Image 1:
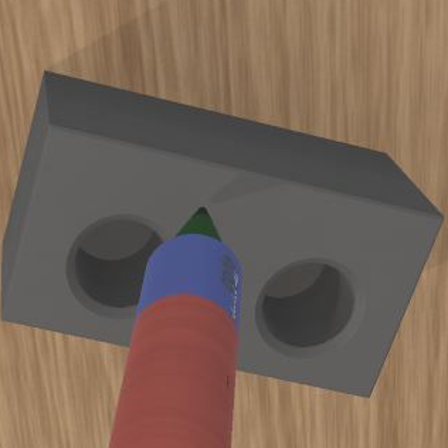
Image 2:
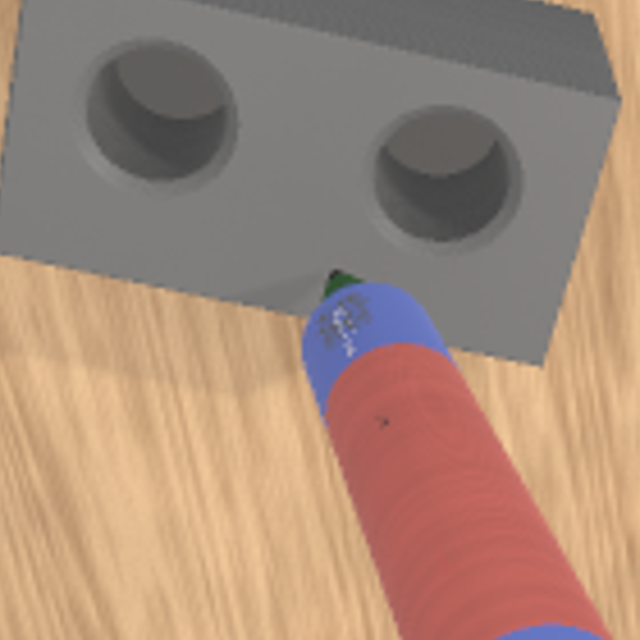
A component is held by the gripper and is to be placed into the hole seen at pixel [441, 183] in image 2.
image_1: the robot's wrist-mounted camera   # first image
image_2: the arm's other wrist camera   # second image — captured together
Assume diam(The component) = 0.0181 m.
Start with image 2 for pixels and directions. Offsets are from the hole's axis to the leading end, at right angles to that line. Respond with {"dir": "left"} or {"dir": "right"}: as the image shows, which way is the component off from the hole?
{"dir": "left"}

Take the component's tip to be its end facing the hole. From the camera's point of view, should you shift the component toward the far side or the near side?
The near side

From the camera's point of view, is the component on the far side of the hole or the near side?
The far side

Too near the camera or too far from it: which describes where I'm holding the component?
Too far from it.

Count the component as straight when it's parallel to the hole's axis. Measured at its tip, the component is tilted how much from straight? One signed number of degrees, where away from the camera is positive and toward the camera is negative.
+6°

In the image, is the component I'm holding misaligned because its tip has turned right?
No

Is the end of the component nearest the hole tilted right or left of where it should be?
left

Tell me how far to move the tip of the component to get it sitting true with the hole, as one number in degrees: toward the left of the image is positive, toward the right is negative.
-10°
